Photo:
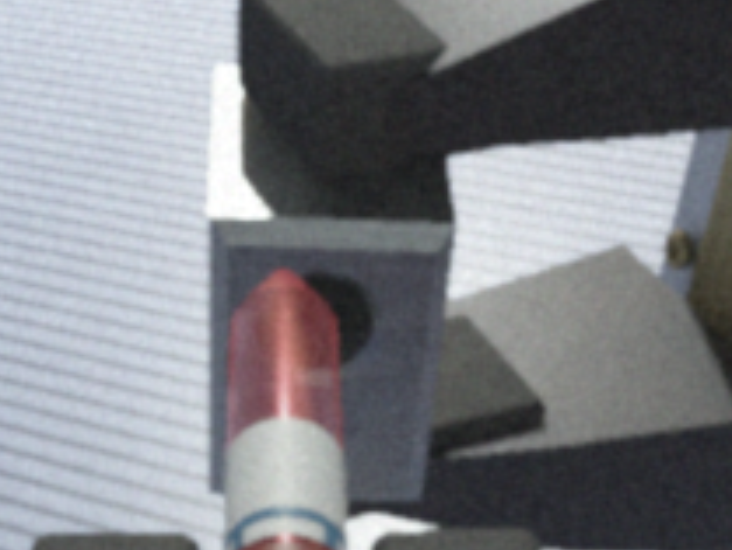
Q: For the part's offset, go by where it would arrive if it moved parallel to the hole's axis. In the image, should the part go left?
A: No
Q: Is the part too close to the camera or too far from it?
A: Too close
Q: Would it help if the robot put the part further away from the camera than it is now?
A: Yes
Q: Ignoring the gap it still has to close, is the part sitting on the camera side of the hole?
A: Yes
